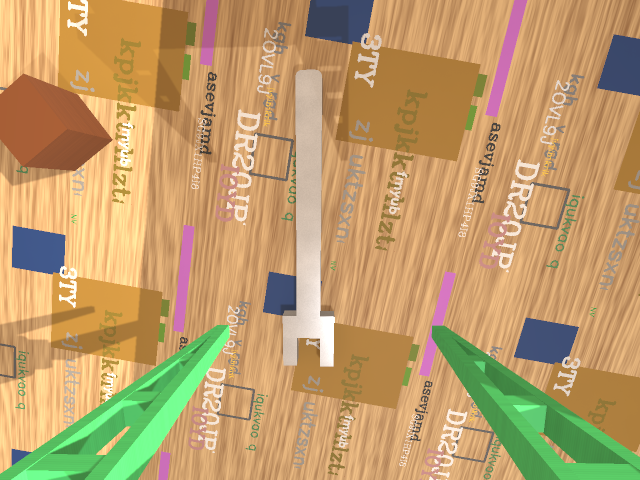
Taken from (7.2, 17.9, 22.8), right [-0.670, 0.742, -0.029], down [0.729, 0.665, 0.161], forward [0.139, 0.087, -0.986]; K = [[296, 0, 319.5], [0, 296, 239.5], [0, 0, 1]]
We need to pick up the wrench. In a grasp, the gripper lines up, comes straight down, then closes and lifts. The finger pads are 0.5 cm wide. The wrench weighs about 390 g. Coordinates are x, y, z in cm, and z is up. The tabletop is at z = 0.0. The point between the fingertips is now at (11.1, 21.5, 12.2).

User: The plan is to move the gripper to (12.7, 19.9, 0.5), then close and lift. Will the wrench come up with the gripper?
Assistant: Yes

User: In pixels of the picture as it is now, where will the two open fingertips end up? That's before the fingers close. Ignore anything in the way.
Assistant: (249, 262) and (349, 262)
